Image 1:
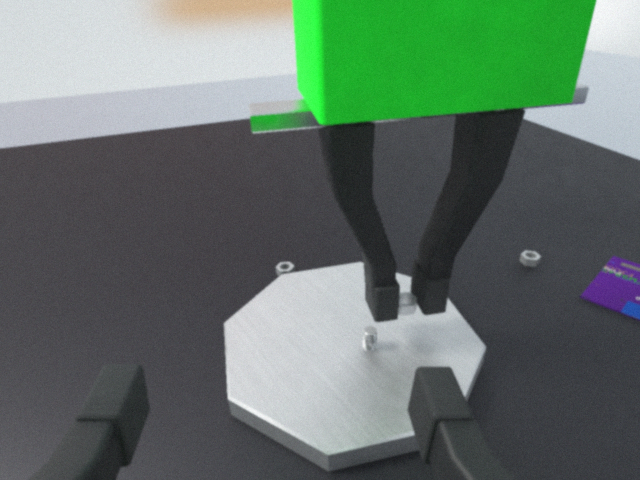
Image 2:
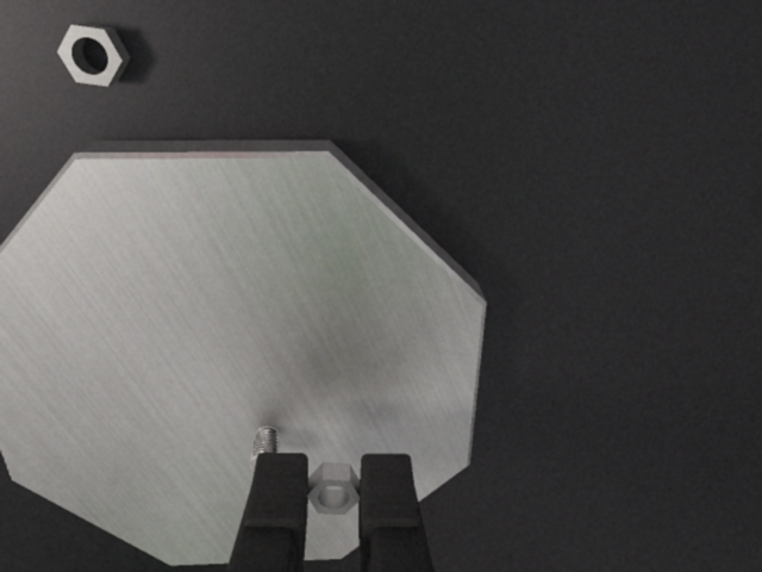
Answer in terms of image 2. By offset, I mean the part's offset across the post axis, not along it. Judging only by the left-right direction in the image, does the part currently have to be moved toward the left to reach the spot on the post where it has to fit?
Yes
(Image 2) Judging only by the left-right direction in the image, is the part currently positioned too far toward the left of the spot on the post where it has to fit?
No
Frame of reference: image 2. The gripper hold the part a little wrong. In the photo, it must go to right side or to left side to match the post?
Left side
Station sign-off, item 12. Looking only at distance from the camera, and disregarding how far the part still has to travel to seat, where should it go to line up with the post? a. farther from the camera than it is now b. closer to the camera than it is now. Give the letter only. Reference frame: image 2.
a
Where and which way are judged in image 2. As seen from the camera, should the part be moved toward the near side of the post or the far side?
far
